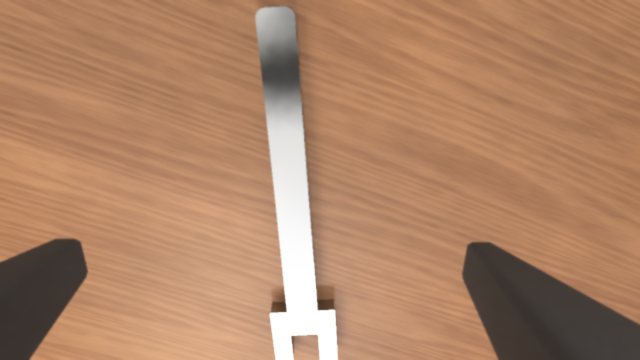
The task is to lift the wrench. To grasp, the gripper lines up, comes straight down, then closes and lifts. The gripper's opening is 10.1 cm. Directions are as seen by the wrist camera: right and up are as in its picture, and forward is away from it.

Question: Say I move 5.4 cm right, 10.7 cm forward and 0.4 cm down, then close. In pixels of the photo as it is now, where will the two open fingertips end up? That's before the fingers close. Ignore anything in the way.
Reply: [304, 226] and [499, 228]

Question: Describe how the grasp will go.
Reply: A finger hits the wrench on the way in.

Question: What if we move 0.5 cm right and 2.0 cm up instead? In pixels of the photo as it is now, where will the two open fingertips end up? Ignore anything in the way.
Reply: [103, 181] and [483, 185]

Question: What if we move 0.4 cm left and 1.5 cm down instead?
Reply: [71, 312] and [451, 315]

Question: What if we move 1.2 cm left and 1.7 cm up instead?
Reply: [38, 192] and [418, 196]

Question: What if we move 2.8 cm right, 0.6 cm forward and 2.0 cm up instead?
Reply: [198, 180] and [558, 184]
